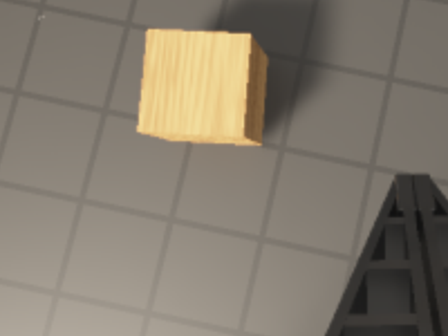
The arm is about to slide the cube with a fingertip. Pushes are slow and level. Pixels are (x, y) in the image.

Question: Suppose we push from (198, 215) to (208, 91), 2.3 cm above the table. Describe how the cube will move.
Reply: It slides along with almost no turn.
